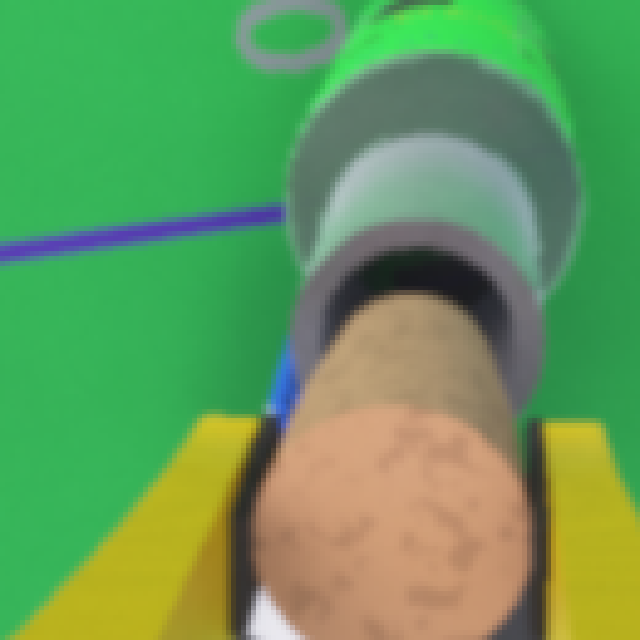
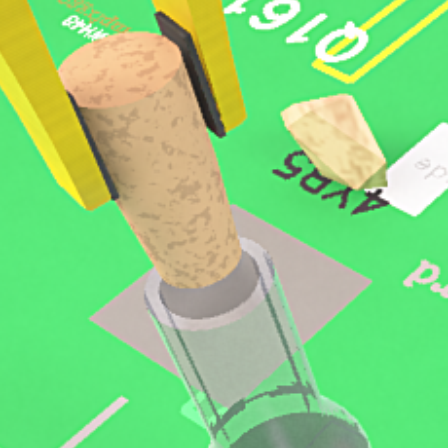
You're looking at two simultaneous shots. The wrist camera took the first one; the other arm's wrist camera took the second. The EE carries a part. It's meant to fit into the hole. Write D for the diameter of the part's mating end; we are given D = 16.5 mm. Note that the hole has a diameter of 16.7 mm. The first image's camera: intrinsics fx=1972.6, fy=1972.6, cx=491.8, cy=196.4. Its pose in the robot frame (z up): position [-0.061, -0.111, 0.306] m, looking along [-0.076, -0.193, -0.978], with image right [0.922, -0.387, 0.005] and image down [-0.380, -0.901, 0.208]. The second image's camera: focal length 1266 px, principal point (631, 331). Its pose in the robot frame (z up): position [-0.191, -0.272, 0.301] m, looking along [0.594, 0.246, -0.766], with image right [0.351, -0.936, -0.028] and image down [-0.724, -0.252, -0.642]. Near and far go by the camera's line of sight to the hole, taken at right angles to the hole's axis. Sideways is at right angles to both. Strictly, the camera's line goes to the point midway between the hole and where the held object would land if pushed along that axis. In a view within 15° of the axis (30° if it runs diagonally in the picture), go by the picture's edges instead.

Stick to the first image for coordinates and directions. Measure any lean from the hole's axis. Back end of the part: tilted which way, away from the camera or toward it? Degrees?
Toward the camera, 2°
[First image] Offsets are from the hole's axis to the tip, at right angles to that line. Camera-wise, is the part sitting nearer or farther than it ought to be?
farther
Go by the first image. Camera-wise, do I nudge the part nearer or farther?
nearer
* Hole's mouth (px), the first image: (417, 342)
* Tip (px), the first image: (411, 375)
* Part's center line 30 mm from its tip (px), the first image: (397, 497)
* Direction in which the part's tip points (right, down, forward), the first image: [-0.01, -0.18, 0.98]
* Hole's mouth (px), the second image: (209, 281)
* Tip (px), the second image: (199, 258)
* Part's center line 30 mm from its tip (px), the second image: (137, 114)
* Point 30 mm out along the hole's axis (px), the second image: (152, 146)
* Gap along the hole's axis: 6.5 mm
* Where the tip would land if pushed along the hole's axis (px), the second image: (211, 285)
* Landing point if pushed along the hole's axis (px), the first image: (414, 352)
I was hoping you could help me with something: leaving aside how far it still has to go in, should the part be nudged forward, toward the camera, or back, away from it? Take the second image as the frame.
back
